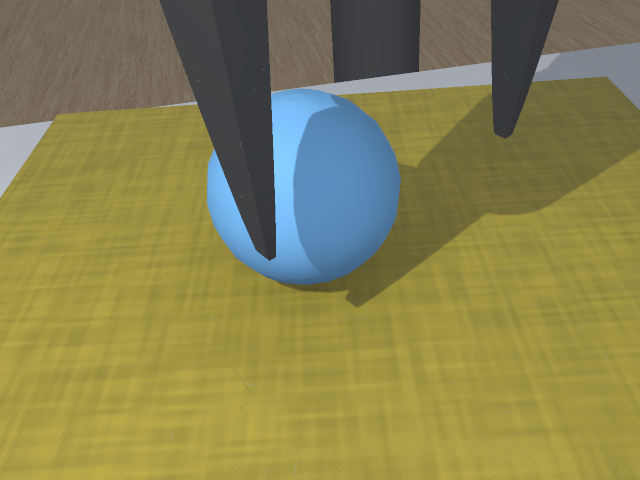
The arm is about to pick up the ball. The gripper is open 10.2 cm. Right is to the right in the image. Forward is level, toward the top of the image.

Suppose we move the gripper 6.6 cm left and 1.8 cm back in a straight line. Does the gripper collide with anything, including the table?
Yes
